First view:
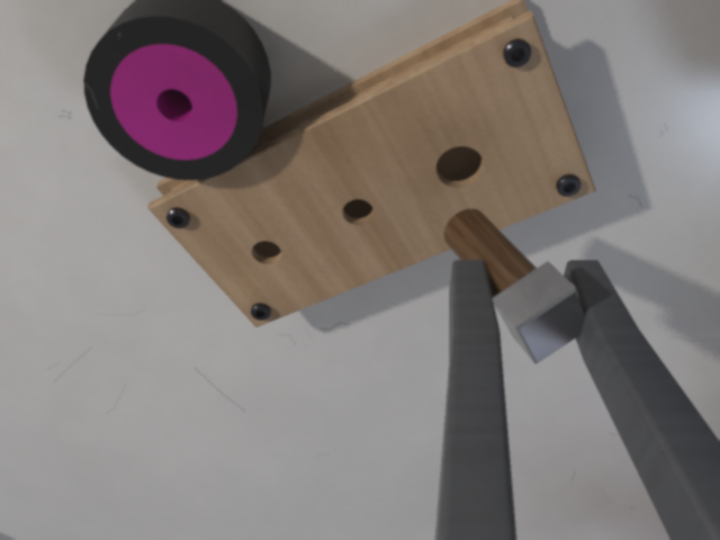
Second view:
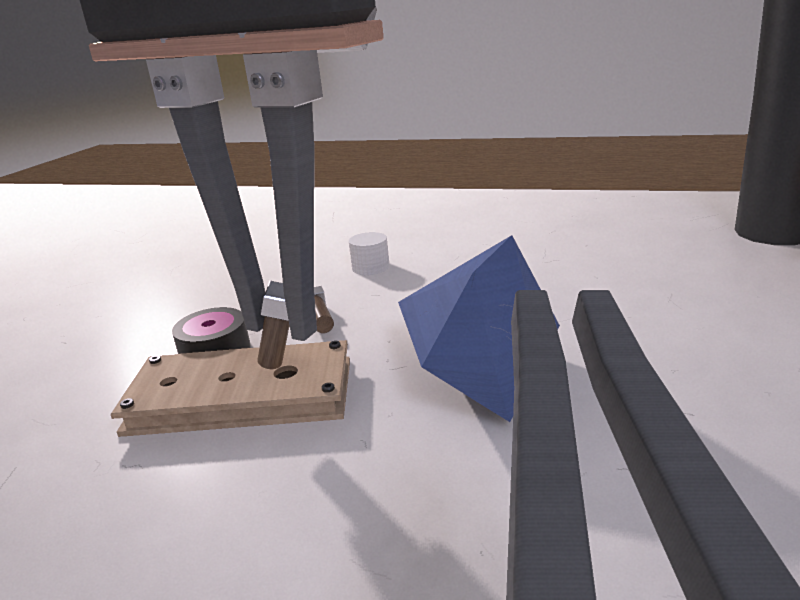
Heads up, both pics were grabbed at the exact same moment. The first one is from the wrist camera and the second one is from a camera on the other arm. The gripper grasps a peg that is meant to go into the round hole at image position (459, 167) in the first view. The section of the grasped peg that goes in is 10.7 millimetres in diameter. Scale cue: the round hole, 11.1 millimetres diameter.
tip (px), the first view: [464, 229]
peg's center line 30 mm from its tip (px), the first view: [536, 307]
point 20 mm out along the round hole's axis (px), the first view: [470, 217]
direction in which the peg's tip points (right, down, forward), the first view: [-0.34, -0.55, 0.76]
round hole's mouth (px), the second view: [285, 372]
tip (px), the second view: [269, 361]
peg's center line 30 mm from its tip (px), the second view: [280, 304]
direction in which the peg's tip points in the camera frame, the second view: [-0.25, 0.82, 0.51]
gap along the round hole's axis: 11.4 mm
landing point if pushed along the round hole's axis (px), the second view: [274, 383]
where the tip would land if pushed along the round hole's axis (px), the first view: [459, 200]
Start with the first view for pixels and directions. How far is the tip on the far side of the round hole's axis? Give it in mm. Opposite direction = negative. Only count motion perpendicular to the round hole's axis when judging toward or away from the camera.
+9.2
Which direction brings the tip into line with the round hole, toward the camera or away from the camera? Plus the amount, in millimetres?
toward, 9.2 mm
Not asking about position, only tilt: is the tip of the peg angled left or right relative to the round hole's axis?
left
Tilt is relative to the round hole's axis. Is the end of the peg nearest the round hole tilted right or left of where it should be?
left
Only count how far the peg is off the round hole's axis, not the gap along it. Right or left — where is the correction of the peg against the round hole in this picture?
Right
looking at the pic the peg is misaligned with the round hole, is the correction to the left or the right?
to the right
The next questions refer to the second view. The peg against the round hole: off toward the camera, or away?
toward the camera
